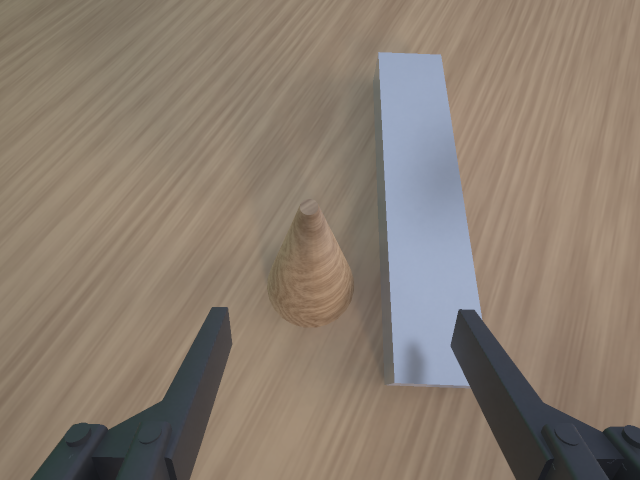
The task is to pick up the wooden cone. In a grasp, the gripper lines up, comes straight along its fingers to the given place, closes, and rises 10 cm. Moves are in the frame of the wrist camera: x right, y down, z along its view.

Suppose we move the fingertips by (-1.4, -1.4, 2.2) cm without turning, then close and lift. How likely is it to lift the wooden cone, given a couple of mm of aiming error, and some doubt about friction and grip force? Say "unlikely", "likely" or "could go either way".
could go either way
